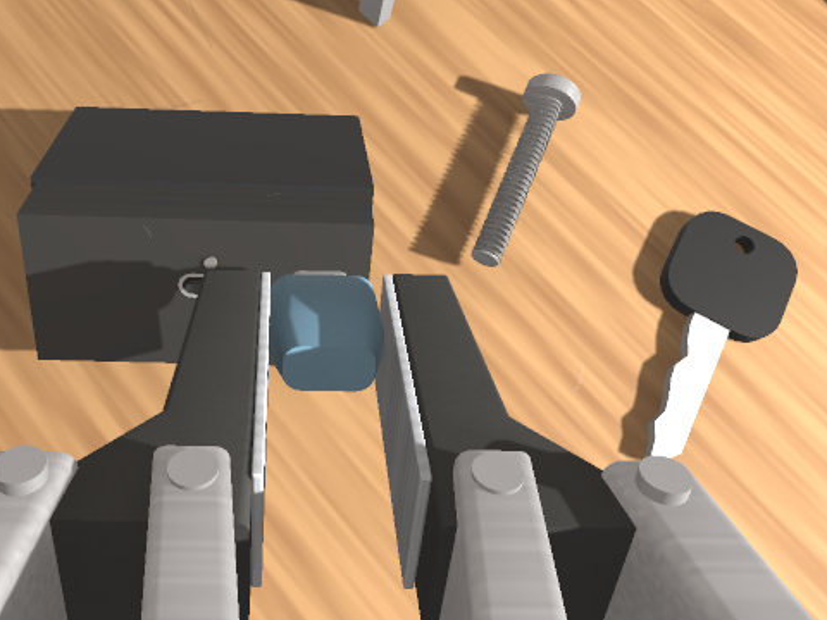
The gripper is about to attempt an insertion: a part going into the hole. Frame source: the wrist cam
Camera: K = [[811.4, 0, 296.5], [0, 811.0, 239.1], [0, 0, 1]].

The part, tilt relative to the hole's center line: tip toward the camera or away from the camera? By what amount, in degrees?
away, 7°

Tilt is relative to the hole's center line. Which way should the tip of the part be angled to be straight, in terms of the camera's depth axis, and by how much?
Toward the camera, 7°

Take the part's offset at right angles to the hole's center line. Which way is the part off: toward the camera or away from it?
Toward the camera, 7 mm.

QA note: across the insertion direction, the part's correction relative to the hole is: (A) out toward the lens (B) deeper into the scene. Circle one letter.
B

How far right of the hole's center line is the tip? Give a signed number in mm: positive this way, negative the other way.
+17
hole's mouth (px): (210, 285)
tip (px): (319, 278)
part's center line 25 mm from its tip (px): (328, 365)
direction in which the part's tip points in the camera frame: [-0.02, -0.38, 0.93]
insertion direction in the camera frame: [-0.01, -0.49, 0.87]
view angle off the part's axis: 25°
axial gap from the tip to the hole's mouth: 8 mm
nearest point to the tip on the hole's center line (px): (206, 312)
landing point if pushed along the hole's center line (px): (318, 252)
